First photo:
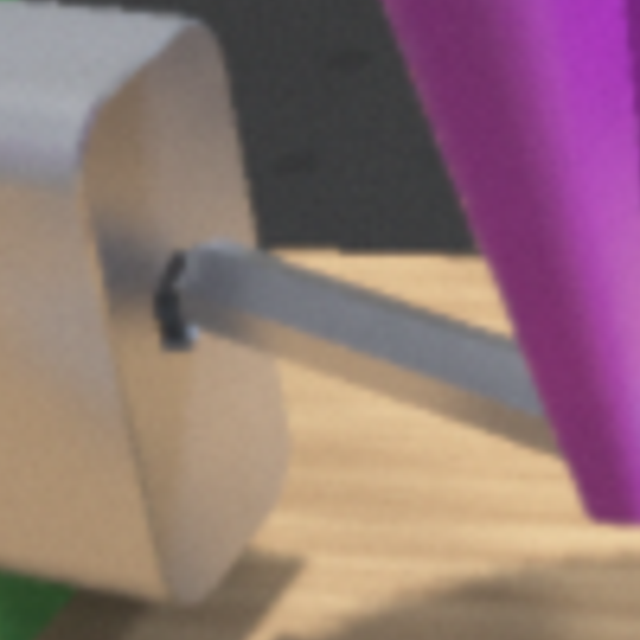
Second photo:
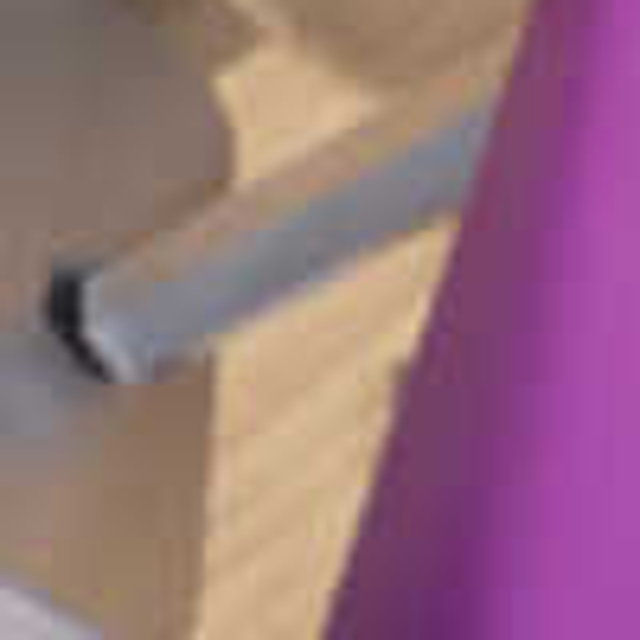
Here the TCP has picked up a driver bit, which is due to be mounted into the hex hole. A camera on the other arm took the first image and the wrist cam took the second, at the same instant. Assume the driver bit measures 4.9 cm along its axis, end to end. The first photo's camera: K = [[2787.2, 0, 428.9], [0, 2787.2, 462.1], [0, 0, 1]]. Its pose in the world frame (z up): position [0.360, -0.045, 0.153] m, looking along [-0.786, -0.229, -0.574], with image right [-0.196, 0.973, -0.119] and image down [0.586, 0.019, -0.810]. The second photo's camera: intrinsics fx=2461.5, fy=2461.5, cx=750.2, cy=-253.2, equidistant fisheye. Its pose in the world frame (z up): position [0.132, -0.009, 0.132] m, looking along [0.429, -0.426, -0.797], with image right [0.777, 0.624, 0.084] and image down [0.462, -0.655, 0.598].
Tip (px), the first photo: [199, 279]
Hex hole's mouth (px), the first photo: [182, 301]
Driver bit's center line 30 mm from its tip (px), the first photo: [520, 392]
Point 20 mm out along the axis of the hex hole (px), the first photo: [403, 334]
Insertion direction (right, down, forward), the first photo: [-0.90, -0.15, 0.40]
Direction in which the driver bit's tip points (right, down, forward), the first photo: [-0.85, -0.31, 0.43]
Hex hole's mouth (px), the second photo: [98, 319]
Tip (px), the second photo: [114, 334]
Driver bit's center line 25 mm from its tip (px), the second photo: [452, 141]
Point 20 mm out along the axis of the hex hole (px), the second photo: [329, 172]
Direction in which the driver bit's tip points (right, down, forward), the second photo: [-0.84, 0.51, 0.16]
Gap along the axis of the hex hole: 0.0020 m
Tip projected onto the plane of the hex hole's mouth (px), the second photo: [93, 348]
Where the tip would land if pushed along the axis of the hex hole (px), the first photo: [178, 276]
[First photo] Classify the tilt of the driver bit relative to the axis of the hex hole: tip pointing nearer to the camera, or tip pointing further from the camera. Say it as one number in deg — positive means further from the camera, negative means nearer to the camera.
2.3
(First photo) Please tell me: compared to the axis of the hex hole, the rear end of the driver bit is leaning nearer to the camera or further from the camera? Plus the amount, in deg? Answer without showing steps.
Nearer, 2.3 degrees
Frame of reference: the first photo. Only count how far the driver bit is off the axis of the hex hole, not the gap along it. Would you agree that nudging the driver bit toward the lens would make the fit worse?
Yes
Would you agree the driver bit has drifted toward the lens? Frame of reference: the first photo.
Yes
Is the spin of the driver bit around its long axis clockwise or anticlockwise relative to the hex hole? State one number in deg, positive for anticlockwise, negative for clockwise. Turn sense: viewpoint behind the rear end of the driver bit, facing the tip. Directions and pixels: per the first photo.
7.1
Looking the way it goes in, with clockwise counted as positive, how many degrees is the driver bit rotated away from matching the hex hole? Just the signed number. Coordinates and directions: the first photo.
-7.1
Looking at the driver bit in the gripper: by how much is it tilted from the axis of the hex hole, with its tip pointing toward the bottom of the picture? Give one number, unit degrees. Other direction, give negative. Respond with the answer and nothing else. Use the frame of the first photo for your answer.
-9.5
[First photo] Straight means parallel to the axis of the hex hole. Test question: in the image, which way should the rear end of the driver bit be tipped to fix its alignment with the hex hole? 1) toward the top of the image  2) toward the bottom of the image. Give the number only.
1
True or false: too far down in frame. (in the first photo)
False
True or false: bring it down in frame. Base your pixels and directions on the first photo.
True
